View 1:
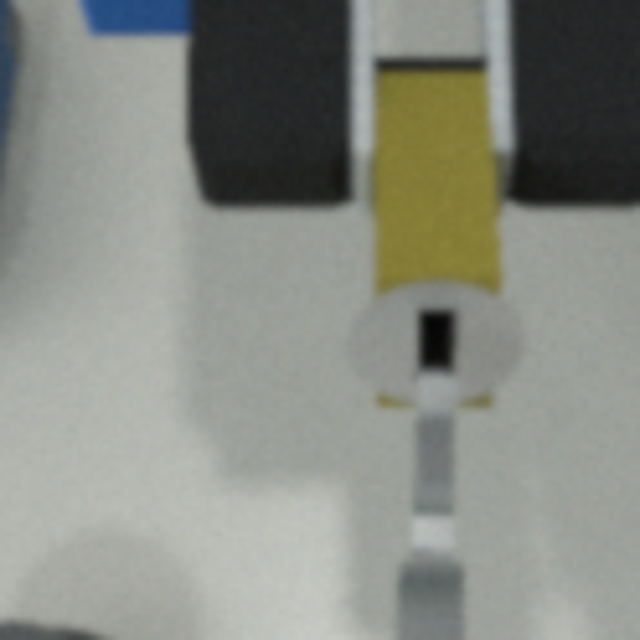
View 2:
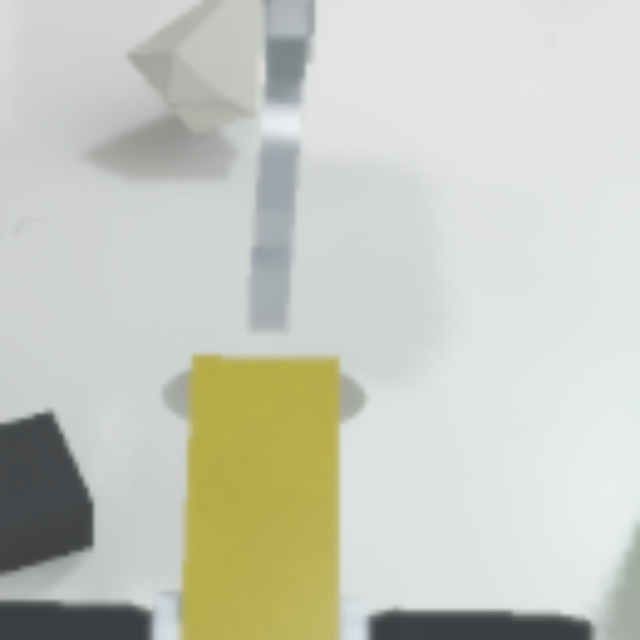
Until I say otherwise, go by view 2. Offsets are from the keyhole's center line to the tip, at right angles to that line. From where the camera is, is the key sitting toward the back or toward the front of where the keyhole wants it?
front

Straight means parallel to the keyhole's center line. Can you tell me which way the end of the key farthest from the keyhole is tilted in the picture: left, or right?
Right

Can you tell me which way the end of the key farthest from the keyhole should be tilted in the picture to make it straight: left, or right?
Left

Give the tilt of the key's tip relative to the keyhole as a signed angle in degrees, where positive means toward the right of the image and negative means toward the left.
-3°

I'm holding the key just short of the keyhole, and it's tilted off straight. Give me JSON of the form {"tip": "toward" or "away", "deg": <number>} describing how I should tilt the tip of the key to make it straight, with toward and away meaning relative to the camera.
{"tip": "toward", "deg": 6}
